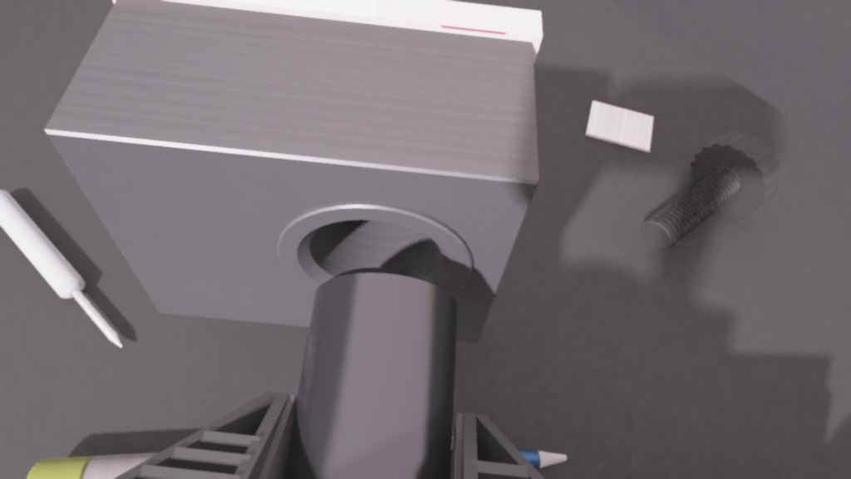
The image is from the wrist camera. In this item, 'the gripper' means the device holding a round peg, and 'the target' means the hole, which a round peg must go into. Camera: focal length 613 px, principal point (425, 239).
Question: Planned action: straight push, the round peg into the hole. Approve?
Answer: Not yet. Tilt the round peg's rear end 4 degrees nearer to the camera, pivoting on its tip. Shift the round peg 3.1 mm to the left and 4.9 mm further from the camera. Then guide it straight in.
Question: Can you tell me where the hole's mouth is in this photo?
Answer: (374, 264)
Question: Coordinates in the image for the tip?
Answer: (387, 294)
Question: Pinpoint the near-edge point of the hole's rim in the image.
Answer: (378, 227)
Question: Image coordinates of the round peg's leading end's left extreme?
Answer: (327, 288)
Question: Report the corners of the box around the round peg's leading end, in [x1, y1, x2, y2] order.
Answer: [327, 267, 446, 317]
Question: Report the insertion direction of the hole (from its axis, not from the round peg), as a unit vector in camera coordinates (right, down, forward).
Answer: [0.07, -0.83, 0.55]
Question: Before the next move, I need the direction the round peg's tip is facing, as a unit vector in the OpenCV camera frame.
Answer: [0.07, -0.87, 0.49]
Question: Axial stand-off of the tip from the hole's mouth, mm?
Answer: 8.9 mm
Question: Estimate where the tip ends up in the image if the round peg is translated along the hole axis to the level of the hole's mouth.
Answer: (392, 253)
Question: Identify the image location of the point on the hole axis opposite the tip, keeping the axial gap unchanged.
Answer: (369, 305)
